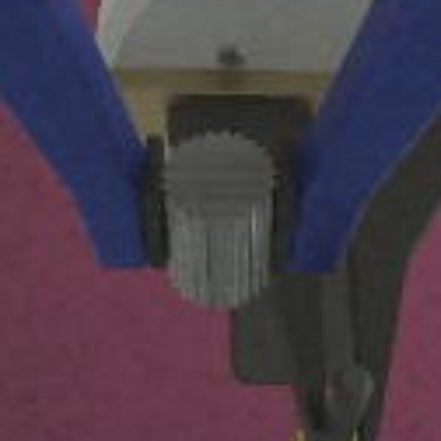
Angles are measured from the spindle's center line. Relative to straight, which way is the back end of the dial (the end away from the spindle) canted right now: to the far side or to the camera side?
Far side
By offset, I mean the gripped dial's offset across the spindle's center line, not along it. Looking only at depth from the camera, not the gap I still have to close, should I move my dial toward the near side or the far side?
Toward the near side.
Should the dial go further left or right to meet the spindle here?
right
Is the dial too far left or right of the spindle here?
left
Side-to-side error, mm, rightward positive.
-20.4 mm
